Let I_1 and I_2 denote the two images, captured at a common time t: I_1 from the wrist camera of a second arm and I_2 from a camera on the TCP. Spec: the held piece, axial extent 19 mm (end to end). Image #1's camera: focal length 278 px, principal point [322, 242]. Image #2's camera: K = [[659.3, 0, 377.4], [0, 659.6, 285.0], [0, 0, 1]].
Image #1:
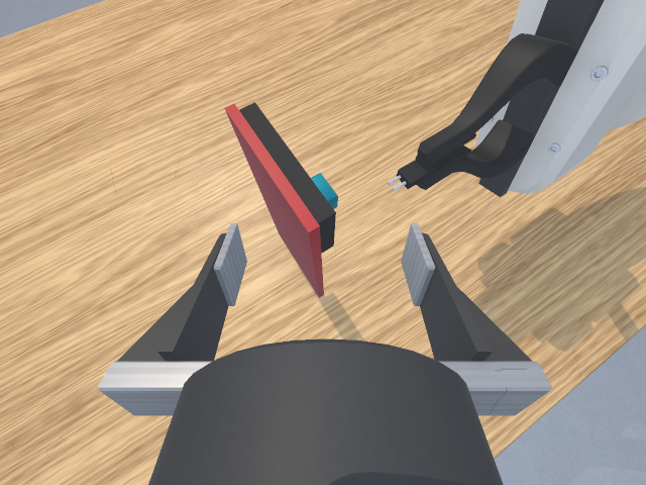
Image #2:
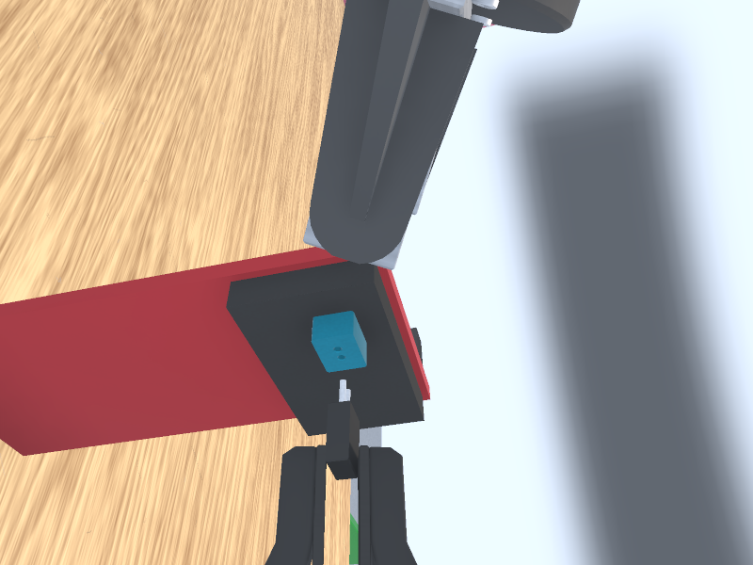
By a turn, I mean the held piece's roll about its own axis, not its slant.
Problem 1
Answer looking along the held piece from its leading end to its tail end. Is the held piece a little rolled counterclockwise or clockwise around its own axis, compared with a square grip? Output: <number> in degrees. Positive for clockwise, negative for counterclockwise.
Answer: 15
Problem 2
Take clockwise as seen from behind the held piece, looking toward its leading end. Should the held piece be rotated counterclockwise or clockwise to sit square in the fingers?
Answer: clockwise
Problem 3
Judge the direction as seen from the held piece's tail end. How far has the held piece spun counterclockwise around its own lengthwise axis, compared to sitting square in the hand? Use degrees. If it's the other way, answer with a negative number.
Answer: 15
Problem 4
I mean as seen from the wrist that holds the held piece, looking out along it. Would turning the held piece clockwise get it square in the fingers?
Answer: yes
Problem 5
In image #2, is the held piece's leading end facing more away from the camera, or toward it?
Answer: away
